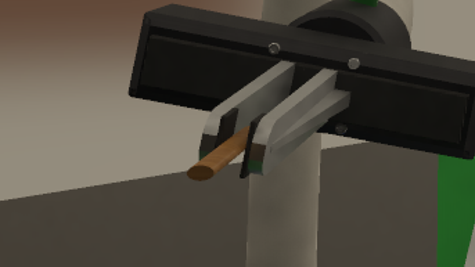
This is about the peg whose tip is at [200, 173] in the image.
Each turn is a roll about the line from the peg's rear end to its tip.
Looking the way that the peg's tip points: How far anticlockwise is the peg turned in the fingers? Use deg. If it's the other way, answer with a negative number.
-11

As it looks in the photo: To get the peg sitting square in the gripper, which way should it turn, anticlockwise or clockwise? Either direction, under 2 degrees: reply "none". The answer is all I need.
Clockwise

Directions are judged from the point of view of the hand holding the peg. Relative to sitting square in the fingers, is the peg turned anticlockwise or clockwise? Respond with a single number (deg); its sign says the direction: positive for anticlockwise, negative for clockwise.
-11

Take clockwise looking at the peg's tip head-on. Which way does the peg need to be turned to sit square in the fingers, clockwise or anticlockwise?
Clockwise

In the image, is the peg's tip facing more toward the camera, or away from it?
Toward
